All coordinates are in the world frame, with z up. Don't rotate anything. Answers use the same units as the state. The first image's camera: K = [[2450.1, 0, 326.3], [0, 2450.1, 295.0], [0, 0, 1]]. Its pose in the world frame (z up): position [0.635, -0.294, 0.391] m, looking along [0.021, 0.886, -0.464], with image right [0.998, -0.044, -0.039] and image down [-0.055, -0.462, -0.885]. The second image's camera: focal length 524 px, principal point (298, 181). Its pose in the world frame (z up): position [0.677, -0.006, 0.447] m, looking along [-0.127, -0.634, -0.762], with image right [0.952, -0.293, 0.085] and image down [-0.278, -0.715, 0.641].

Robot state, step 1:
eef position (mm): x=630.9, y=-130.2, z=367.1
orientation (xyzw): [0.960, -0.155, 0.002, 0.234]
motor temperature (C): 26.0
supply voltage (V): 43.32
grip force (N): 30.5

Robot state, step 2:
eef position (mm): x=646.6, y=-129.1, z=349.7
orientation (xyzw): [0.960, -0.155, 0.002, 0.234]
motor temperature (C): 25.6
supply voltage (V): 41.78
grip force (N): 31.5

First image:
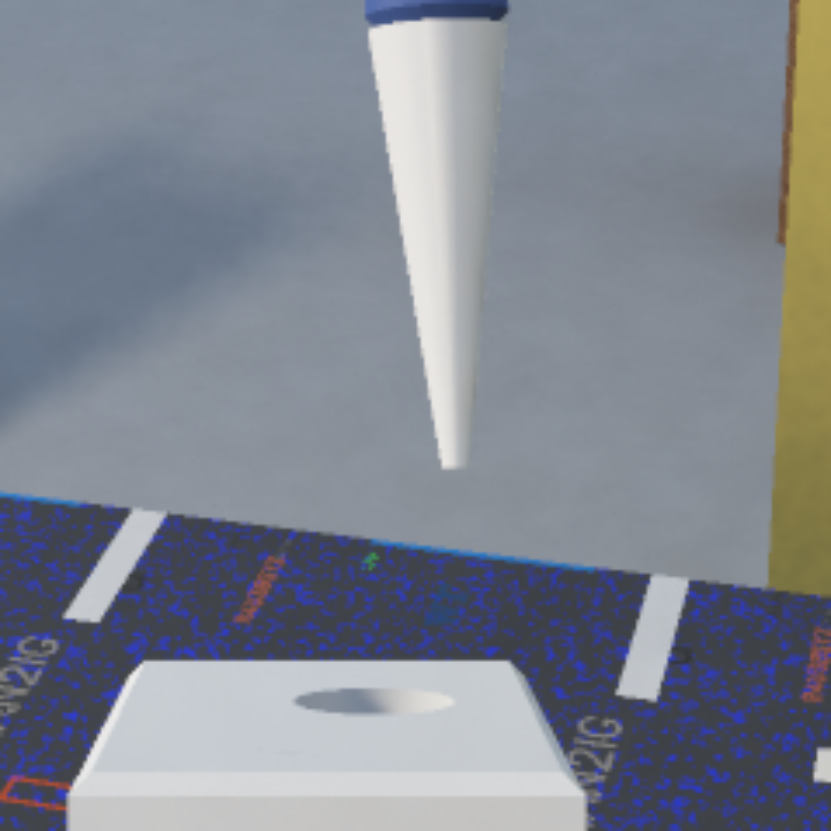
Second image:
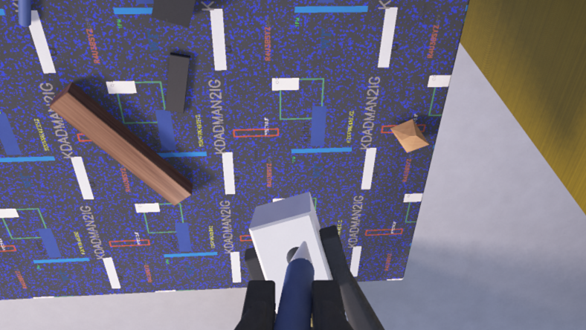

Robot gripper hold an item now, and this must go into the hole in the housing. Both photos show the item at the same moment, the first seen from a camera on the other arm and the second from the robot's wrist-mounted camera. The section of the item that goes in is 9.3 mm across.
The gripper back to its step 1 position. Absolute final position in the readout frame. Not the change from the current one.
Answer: x=630.9, y=-130.2, z=367.1
